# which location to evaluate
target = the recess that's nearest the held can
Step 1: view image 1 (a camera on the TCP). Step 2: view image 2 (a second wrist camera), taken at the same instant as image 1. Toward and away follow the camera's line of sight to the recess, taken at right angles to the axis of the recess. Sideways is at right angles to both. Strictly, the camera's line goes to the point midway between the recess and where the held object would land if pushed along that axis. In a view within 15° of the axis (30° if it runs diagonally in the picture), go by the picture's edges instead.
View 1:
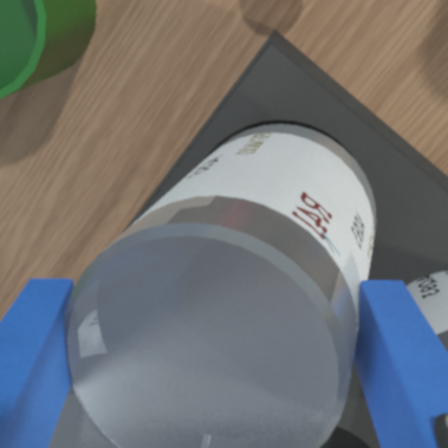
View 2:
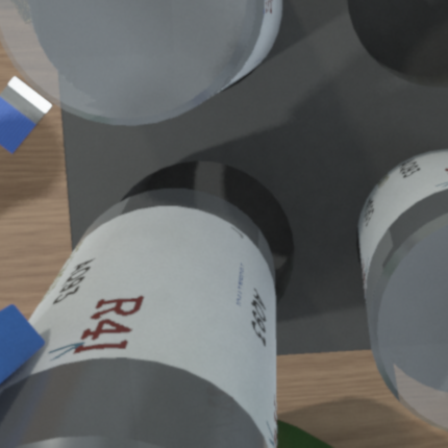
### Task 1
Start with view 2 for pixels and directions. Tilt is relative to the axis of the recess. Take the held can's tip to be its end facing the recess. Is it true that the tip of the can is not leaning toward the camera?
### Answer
No
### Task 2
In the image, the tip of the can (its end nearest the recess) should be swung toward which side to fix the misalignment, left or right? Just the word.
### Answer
right
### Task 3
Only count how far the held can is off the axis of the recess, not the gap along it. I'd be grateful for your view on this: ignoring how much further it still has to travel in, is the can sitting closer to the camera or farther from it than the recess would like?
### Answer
farther
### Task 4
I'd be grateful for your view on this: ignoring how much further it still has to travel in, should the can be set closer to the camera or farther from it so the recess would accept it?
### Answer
closer
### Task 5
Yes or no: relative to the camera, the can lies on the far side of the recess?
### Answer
Yes
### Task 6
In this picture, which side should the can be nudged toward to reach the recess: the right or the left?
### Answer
It should be nudged toward the right.
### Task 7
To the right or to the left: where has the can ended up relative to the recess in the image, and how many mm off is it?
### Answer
To the left, 2.6 mm
